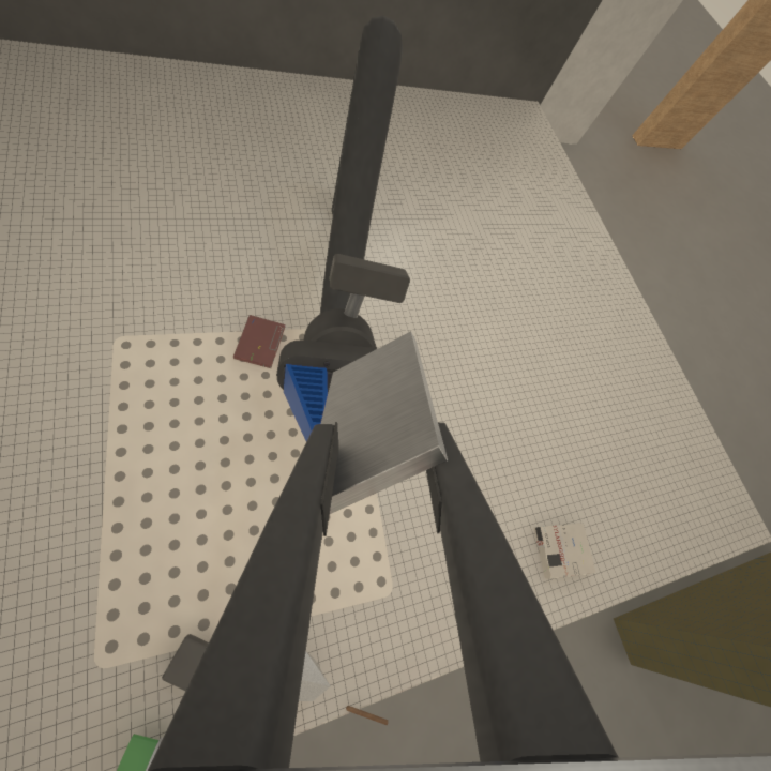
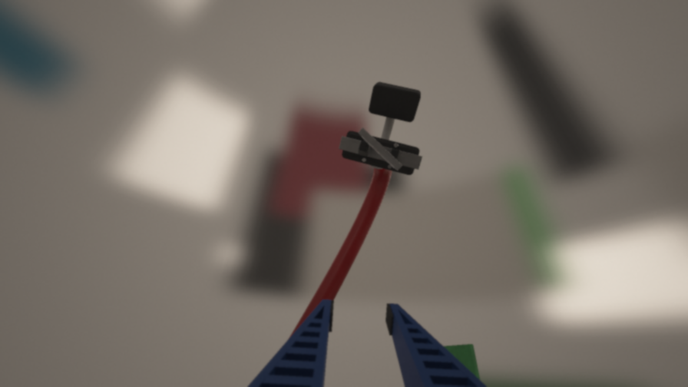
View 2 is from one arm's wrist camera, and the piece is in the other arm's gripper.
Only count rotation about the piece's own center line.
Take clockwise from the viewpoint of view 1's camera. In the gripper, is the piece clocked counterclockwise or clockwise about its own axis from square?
counterclockwise
